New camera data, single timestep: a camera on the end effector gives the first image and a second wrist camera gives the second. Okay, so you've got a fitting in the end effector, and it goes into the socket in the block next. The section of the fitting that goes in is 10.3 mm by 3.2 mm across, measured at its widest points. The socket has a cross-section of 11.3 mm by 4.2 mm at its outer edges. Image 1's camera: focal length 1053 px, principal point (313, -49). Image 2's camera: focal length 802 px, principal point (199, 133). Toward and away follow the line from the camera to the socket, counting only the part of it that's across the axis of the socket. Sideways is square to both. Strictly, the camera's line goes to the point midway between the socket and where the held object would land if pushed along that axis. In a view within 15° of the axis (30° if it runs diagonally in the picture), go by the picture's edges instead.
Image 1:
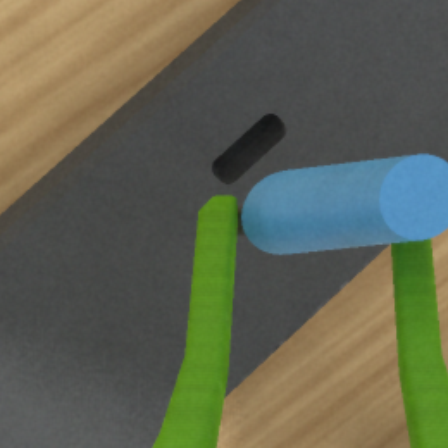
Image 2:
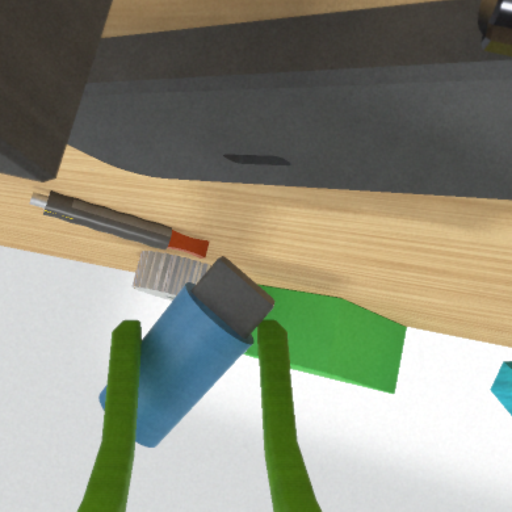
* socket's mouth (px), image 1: (249, 148)
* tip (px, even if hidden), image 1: (254, 215)
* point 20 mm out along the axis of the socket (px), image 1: (283, 210)
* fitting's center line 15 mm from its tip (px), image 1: (337, 206)
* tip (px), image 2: (247, 280)
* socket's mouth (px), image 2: (256, 159)
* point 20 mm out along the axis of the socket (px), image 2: (223, 292)
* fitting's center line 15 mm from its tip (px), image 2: (182, 356)
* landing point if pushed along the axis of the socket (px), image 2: (276, 162)
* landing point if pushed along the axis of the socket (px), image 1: (228, 160)
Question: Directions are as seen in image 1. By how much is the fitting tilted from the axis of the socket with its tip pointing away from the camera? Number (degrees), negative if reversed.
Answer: 12
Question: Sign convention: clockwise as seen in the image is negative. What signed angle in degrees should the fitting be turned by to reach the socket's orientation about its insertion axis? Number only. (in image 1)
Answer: 38
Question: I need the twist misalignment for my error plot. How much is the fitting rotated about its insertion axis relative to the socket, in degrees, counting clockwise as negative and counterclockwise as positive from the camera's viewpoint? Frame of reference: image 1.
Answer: -38°
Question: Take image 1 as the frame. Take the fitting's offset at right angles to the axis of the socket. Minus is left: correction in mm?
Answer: 3.1 mm
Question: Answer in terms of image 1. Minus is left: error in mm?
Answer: -3.1 mm
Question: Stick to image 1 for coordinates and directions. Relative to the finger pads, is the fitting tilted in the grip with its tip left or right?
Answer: left
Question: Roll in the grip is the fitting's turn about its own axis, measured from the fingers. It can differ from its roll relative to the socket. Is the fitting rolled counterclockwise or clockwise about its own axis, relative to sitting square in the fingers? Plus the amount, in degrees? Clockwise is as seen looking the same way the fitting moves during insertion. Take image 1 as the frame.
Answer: counterclockwise, 15 deg
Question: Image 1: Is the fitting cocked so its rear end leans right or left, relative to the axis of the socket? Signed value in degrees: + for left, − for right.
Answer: -33
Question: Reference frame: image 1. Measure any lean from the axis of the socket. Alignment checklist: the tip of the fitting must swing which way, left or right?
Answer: right
